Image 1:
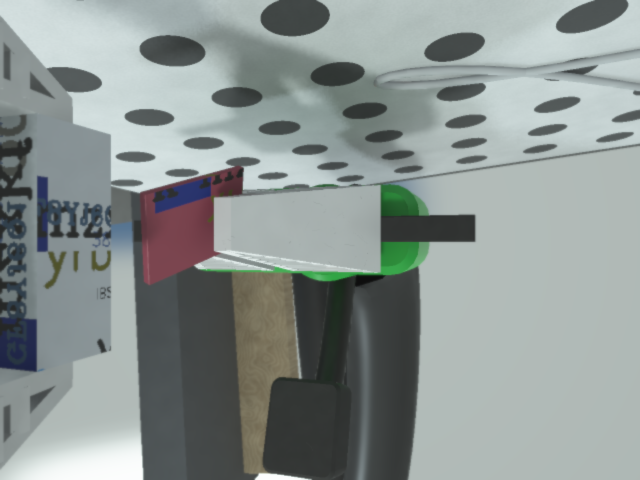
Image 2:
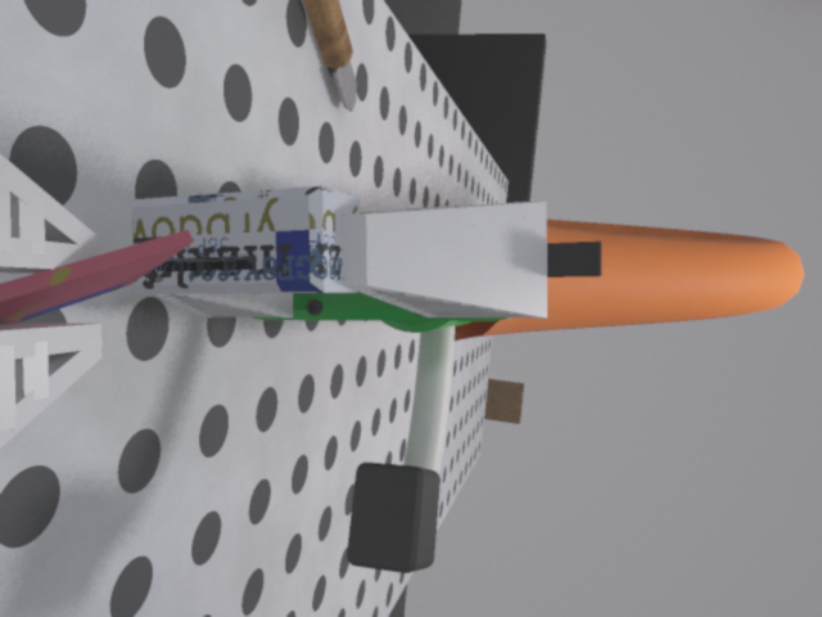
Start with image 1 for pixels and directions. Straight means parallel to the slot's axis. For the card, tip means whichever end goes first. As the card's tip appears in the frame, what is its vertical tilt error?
Tip tilted down
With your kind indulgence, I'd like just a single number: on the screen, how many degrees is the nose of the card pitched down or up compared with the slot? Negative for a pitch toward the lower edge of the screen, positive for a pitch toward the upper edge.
-18°
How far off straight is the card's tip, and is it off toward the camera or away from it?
19°, away from the camera
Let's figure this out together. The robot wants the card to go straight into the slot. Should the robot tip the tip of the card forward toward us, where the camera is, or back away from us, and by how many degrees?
Forward toward us, 19 degrees.
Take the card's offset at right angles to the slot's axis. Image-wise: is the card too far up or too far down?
Too far down
